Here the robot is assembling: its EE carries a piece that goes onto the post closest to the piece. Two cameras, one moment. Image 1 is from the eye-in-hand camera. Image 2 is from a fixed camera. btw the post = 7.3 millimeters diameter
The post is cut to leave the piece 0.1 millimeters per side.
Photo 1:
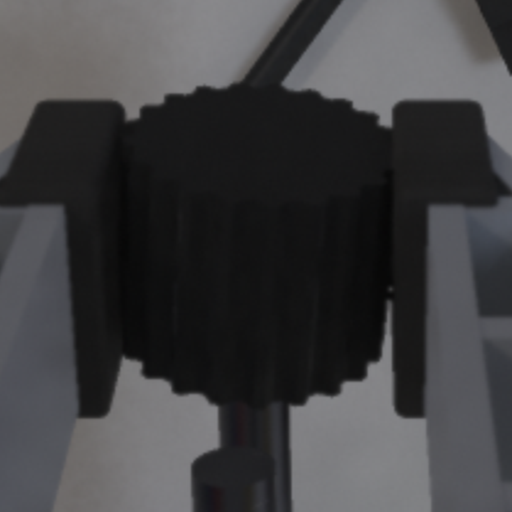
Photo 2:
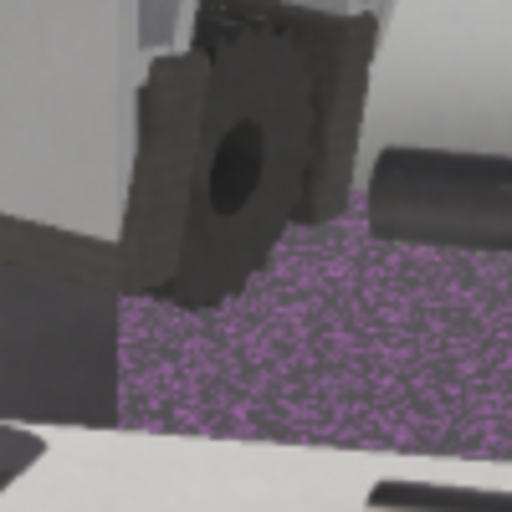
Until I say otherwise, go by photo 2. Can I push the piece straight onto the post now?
No. Tilt the piece's back end 9° down in the image and 4° towards the camera, pivoting on its leading end. Move the piece 1.0 mm down in the image and 1.7 mm towards the camera. Then guide it straight on.
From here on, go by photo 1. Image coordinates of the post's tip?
(233, 466)
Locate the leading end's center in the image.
(250, 330)
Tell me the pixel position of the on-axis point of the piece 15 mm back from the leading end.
(262, 169)
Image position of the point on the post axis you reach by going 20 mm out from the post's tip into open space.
(226, 244)
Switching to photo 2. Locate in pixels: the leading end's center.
(237, 167)
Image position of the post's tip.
(386, 193)
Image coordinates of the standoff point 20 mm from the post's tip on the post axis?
(134, 171)
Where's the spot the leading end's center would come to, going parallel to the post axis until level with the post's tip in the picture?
(396, 181)
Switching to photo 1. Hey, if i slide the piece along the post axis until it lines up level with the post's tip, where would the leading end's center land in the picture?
(254, 469)
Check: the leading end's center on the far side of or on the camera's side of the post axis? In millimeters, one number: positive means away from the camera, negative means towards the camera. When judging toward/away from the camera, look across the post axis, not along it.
-0.8
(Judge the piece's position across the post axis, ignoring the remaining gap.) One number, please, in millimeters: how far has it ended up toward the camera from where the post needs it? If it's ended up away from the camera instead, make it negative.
+0.8 mm
